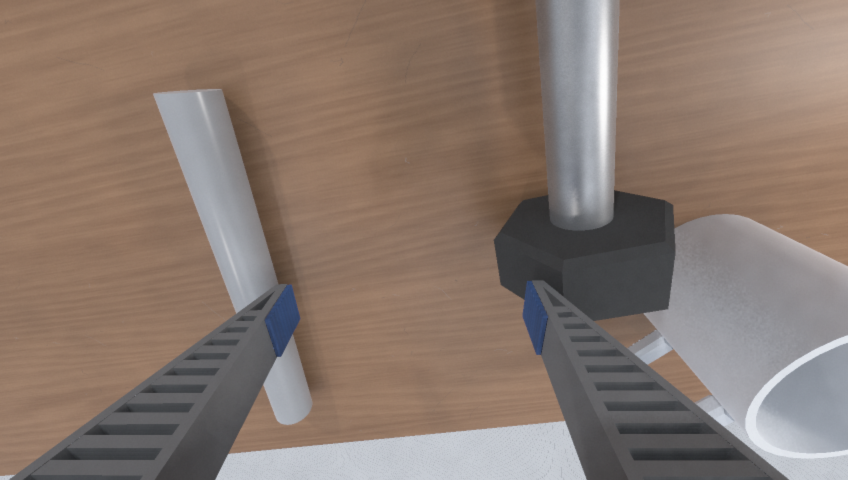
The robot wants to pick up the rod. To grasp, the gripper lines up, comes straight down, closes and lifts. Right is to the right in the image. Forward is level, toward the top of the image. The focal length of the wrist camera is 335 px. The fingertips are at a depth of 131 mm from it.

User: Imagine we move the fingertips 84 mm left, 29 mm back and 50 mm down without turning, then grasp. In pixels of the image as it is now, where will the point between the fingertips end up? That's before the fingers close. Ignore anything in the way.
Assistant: (266, 284)

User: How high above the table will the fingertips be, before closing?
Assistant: 7 mm

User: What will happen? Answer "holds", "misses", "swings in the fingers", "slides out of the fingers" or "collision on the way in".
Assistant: holds

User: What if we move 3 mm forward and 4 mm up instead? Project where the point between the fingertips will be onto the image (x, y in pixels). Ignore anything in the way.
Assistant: (408, 300)

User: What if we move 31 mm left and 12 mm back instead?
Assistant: (333, 322)

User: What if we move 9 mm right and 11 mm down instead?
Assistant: (431, 284)

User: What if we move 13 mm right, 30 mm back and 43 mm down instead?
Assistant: (439, 294)

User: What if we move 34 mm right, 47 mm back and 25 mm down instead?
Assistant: (479, 342)

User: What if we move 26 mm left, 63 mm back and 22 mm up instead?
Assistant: (347, 451)

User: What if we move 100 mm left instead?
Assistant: (156, 297)
